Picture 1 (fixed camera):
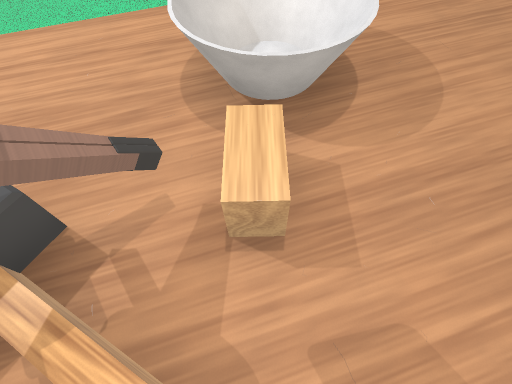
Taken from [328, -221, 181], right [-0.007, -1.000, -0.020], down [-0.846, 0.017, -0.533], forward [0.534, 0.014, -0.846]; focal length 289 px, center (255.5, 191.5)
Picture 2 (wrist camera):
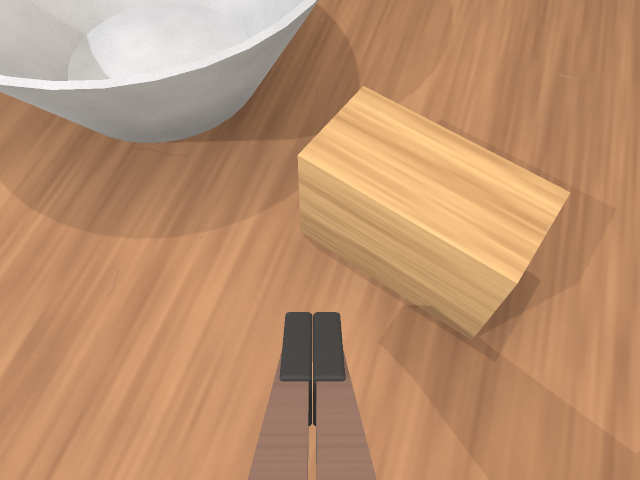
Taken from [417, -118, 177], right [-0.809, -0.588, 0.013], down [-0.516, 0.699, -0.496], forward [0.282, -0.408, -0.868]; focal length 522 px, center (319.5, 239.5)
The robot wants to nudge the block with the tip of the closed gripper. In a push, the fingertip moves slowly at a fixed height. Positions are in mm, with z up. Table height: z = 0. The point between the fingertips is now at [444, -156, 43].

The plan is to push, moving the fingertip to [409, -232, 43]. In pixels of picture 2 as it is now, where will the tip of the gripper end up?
[550, 208]

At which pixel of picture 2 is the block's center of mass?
[418, 214]

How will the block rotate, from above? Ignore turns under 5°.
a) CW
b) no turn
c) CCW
c
